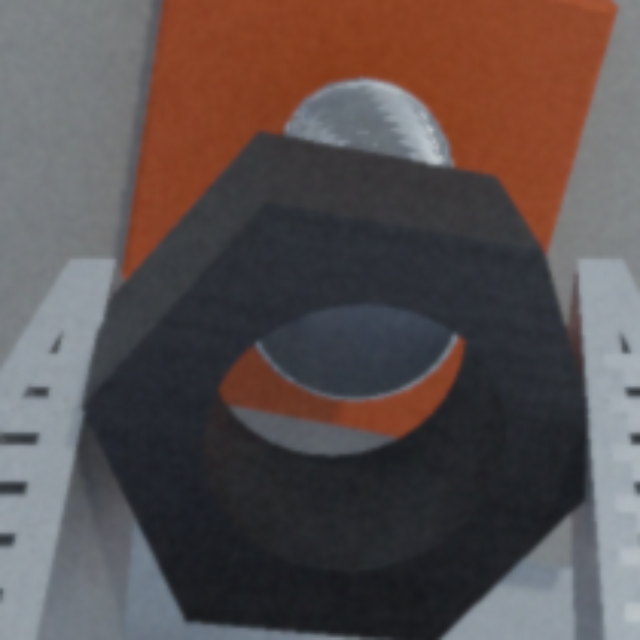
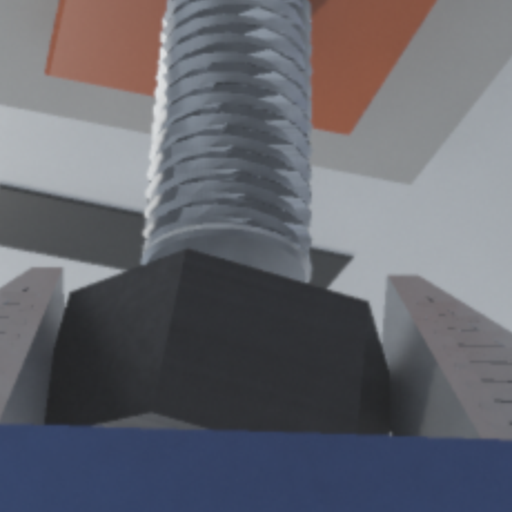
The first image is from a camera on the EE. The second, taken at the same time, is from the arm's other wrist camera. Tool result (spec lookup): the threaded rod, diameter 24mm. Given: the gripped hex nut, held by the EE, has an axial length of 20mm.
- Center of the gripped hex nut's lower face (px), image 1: (337, 342)
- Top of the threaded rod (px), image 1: (354, 303)
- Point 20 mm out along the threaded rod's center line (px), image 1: (348, 391)
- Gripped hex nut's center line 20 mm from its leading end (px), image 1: (357, 441)
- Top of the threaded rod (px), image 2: (224, 276)
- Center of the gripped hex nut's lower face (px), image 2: (233, 336)
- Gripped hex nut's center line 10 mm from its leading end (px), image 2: (220, 408)
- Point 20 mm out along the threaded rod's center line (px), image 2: (218, 417)
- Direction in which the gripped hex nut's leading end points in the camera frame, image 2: [0.21, -0.80, 0.56]
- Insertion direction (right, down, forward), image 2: [0.09, -0.81, 0.57]
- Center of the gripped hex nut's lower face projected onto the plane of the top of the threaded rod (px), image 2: (235, 276)
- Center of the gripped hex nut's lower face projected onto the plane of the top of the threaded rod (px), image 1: (340, 305)

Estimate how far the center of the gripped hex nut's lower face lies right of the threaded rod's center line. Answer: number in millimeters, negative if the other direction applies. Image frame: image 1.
-1.4

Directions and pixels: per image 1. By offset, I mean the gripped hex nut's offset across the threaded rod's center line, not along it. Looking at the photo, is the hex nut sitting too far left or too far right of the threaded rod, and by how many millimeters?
Too far left, 1.4 mm

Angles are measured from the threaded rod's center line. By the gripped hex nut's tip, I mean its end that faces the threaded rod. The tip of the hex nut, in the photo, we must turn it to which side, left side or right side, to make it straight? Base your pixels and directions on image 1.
right

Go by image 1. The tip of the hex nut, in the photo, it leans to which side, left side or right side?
left

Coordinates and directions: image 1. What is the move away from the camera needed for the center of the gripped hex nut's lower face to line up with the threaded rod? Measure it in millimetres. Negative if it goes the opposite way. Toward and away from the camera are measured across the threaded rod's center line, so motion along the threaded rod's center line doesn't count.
-0.3
